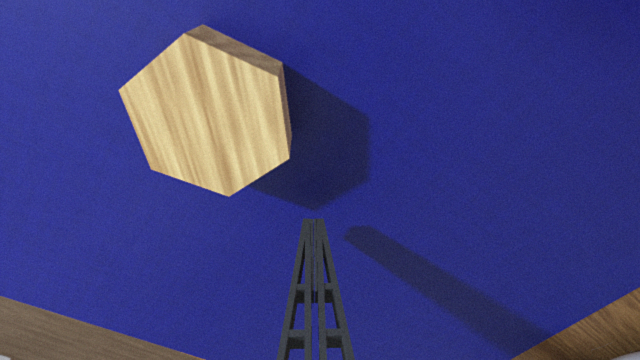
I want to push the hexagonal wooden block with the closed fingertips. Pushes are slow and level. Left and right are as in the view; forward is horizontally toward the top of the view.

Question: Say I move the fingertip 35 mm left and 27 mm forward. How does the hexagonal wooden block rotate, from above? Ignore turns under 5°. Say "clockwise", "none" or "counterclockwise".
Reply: clockwise
